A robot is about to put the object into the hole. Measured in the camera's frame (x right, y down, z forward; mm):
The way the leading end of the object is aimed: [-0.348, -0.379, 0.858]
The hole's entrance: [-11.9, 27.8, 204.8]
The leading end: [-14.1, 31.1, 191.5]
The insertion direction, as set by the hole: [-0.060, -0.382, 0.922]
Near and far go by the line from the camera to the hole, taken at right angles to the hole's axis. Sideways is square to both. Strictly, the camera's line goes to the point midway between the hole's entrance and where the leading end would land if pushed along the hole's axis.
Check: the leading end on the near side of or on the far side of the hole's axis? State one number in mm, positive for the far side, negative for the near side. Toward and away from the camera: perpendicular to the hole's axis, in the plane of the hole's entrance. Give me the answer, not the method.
-2.0
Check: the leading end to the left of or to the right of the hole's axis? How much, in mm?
Left, 3.1 mm
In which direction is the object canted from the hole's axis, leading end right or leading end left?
Left
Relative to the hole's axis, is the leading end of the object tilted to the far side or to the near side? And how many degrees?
Near side, 1°
